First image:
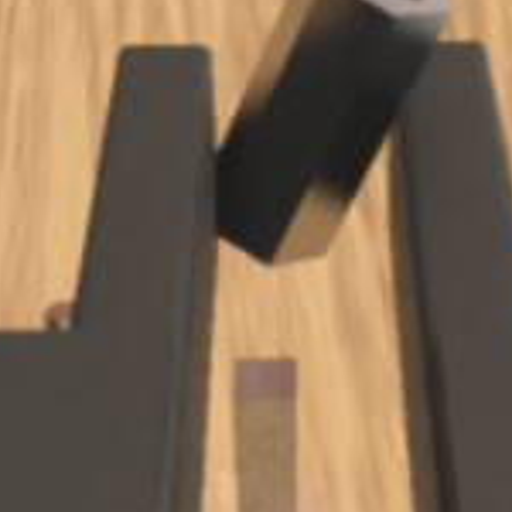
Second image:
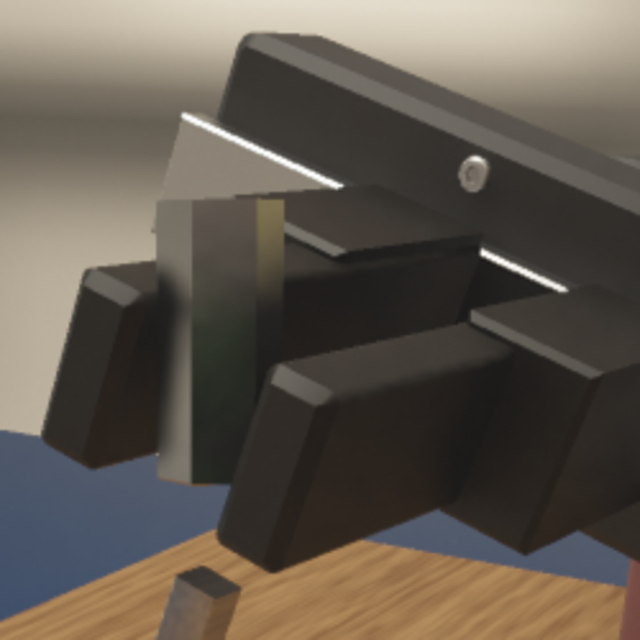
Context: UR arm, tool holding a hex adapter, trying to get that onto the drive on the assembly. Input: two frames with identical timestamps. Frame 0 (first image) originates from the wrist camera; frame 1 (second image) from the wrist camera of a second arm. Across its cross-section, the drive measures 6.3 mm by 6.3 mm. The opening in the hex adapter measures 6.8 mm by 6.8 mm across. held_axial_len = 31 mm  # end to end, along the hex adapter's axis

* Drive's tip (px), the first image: [265, 378]
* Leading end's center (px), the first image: [262, 222]
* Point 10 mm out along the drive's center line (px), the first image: [262, 299]
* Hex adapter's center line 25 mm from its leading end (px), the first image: [359, 22]
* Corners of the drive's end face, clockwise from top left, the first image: [234, 357], [296, 357], [296, 398], [232, 399]
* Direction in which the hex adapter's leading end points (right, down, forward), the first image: [-0.36, 0.75, 0.55]
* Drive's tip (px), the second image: [209, 581]
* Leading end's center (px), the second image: [218, 479]
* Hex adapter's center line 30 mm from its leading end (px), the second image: [220, 207]
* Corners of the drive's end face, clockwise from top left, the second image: [174, 575], [203, 564], [243, 588], [215, 599]
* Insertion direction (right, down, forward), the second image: [-0.27, 0.82, 0.50]
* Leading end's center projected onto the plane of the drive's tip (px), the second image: [182, 592]
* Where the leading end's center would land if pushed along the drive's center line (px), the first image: [265, 340]

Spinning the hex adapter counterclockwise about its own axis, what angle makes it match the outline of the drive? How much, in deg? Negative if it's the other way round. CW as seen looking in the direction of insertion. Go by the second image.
-6

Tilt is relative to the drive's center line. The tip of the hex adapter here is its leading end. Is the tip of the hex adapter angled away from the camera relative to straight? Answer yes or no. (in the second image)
no

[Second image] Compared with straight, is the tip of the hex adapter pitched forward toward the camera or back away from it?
The tip is pitched forward toward the camera.

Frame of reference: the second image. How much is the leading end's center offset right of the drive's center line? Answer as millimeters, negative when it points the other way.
-2.7

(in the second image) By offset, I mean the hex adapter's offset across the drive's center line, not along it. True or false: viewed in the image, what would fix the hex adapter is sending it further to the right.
True

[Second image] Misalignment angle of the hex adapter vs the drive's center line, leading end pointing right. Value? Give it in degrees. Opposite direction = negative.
18

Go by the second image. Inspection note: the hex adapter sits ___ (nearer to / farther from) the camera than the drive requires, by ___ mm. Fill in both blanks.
Nearer to, 5.2 mm

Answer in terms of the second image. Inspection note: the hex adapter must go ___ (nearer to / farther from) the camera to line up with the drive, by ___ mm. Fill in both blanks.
Farther from, 5.2 mm

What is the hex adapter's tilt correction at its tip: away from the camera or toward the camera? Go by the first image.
The tip needs 4° toward the camera.

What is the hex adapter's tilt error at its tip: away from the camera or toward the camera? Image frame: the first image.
The tip is off by 4° away from the camera.

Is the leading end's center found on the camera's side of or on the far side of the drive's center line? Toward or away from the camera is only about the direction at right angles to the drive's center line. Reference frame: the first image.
Far side

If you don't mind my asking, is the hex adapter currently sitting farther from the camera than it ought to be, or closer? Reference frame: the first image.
farther
